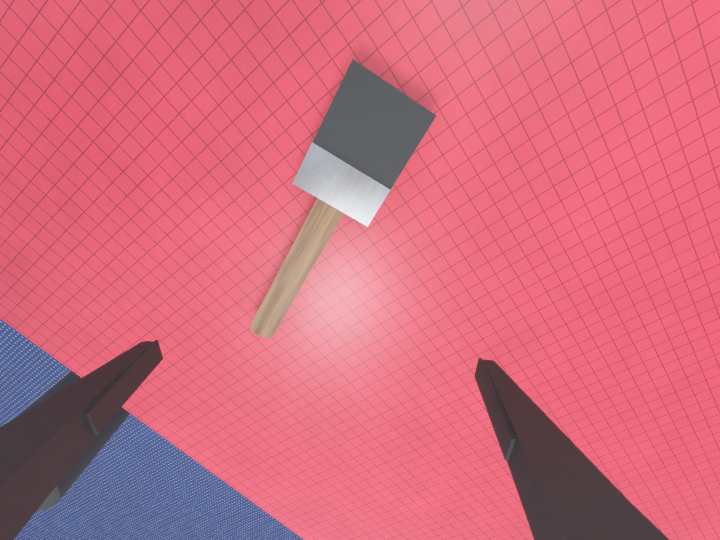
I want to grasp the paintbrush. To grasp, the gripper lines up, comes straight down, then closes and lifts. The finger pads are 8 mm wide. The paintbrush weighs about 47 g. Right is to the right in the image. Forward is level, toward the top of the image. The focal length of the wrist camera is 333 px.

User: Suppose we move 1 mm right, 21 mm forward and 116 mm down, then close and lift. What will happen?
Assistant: It's held firmly, and lifts cleanly.
